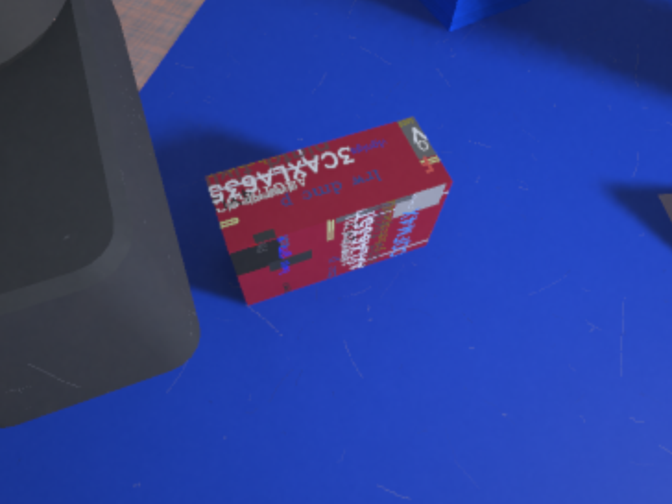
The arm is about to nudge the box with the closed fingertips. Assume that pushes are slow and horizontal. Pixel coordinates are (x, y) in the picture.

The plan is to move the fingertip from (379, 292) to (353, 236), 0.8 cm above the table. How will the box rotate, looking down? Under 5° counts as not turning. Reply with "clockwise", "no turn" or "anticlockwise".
anticlockwise
